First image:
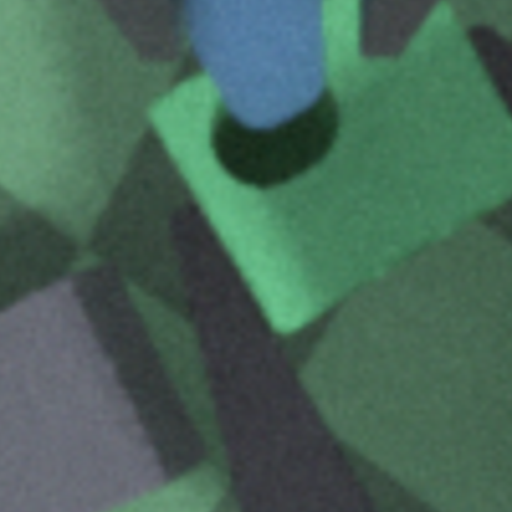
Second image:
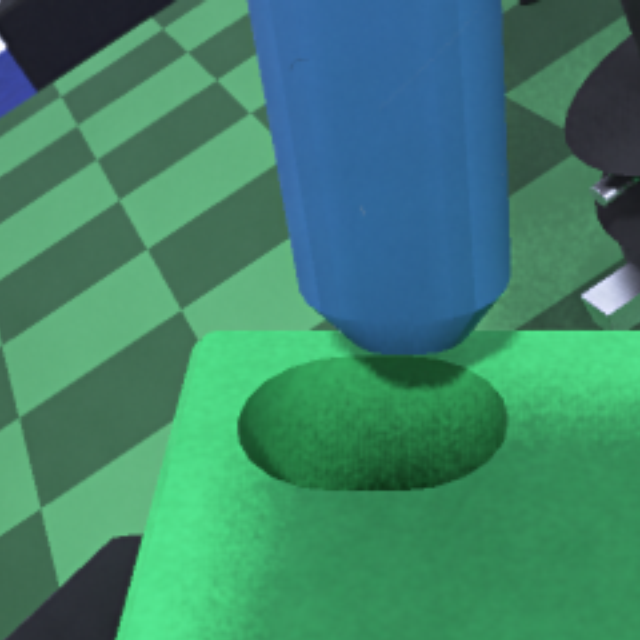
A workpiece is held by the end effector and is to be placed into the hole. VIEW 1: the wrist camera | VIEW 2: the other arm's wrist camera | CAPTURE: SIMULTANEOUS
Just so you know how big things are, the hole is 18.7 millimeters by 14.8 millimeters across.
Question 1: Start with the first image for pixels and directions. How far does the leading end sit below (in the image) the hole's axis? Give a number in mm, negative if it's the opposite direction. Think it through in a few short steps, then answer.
Leading end at (275, 84), hole at (274, 126)
Gap along the axis ≈ 4.6 mm
Pushed straight in, it lands at (274, 89)
Its miss has a component of 36.7 px up in the image
Scale that way ≈ 7.48 px/mm
Offset = 36.7 / 7.48 = 4.9 mm
Answer: -4.9
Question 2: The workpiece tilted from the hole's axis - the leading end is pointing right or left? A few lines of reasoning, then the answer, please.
Leading end at (275, 84)
50 mm back along its center line: (256, 21)
If it were straight, that would be at (276, 8)
The difference has a component of 20.2 px left
At about 9.68 px/mm, that's 20.2 / 9.68 = 2.1 mm
Its back end leans asin(2.1 / 50) = 2° that way, so its leading end points right
Answer: Right
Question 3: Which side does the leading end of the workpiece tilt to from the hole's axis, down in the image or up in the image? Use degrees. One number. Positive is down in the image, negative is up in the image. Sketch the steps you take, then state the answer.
Leading end at (275, 84)
50 mm back along its center line: (256, 21)
If it were straight, that would be at (276, 8)
The difference has a component of 12.8 px down in the image
At about 10.06 px/mm, that's 12.8 / 10.06 = 1.3 mm
Its back end leans asin(1.3 / 50) = 1° that way, so its leading end points up in the image
Answer: -1
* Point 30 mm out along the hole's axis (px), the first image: (275, 93)
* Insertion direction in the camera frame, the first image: [-0.02, -0.14, 0.99]
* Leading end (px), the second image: (410, 327)
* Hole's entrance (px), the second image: (373, 419)
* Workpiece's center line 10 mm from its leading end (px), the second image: (395, 191)
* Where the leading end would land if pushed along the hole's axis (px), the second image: (412, 383)
